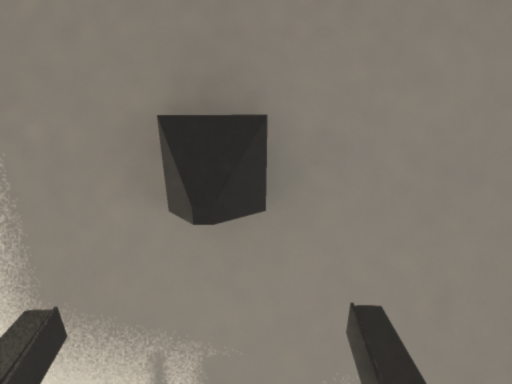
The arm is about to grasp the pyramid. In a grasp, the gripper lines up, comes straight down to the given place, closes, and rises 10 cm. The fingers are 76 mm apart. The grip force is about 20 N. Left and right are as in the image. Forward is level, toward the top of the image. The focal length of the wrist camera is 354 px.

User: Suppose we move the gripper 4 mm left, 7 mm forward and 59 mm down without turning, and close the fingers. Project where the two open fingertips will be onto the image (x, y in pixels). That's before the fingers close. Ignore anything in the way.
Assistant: (116, 196) and (303, 194)

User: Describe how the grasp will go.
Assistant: It's held firmly, and lifts cleanly.
